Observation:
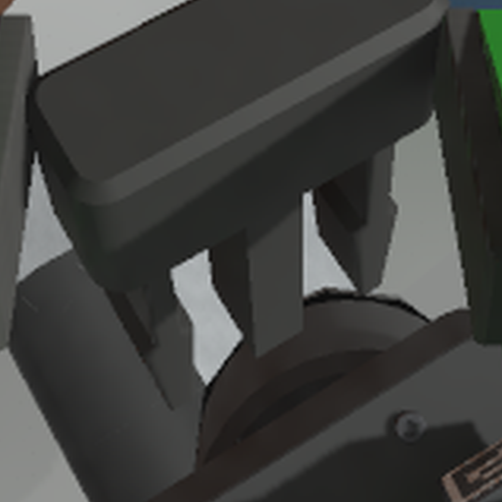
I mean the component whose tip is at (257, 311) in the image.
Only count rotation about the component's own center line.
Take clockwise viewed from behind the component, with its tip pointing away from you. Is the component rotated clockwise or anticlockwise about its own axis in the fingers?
anticlockwise
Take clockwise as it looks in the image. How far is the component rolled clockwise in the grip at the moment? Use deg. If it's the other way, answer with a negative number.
-30
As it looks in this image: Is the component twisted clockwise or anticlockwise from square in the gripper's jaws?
anticlockwise
